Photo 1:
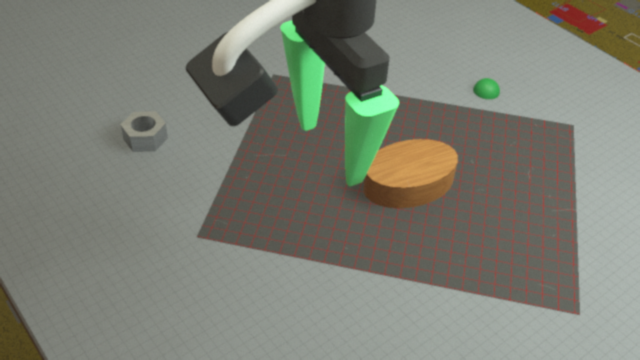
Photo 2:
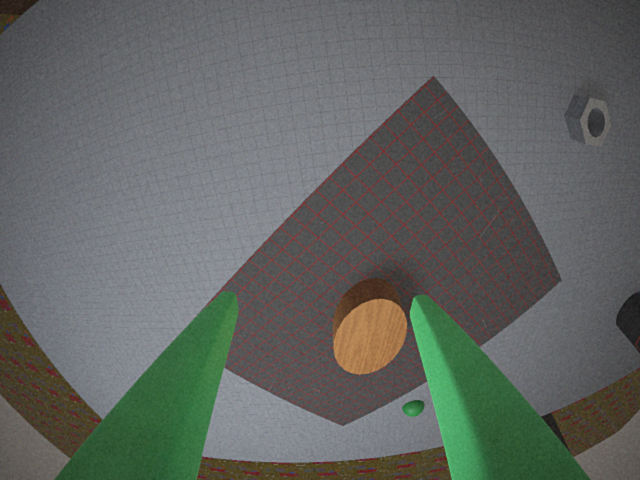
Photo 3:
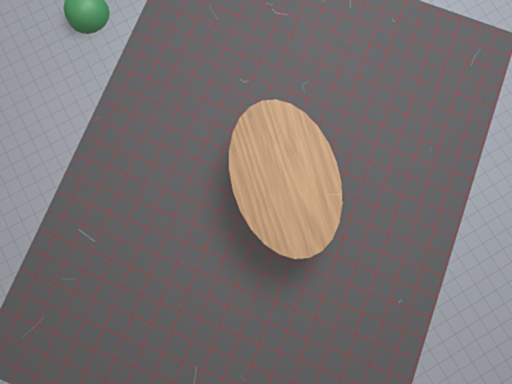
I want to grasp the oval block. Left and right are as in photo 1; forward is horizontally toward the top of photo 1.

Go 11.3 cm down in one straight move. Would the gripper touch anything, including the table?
No
